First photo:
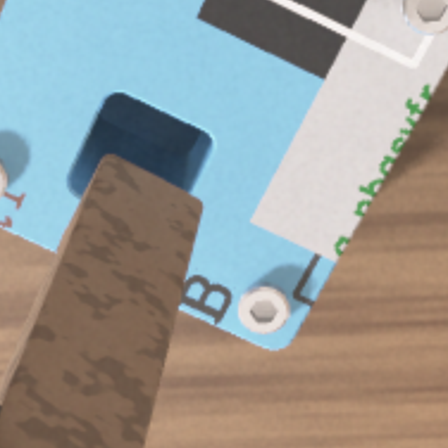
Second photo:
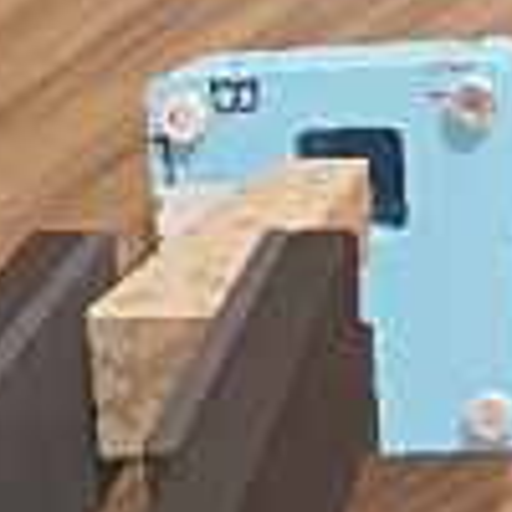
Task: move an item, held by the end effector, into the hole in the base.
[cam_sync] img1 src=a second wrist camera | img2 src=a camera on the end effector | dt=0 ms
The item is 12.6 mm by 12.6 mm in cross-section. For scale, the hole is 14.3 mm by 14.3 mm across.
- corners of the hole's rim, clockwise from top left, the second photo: (293, 132), (400, 126), (407, 233), (301, 238)
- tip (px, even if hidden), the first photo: (132, 220)
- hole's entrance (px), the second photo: (350, 182)
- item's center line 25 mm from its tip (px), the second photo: (284, 249)
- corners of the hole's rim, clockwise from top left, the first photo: (110, 87), (219, 138), (169, 237), (64, 189)
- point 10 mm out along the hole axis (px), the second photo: (338, 196)
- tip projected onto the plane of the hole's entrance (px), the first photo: (148, 166)
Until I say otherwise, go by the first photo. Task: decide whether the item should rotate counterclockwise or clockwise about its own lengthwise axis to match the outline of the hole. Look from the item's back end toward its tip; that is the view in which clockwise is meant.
counterclockwise
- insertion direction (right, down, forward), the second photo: [0.01, -0.27, 0.96]
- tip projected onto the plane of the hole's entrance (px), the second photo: (343, 184)
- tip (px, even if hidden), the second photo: (320, 209)
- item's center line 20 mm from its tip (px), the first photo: (108, 293)
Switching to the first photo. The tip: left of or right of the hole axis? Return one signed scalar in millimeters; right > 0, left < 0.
1
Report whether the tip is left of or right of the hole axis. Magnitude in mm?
1 mm right
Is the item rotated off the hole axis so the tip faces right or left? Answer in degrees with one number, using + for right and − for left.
1.1
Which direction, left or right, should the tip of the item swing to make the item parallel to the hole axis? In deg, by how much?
1.1° left
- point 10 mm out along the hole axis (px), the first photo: (131, 193)
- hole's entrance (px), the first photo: (140, 164)
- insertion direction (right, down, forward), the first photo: [0.10, -0.51, 0.85]
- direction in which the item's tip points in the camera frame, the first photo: [0.12, -0.51, 0.85]
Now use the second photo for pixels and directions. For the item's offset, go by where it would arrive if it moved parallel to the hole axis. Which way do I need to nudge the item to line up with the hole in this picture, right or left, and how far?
Right, 1 mm
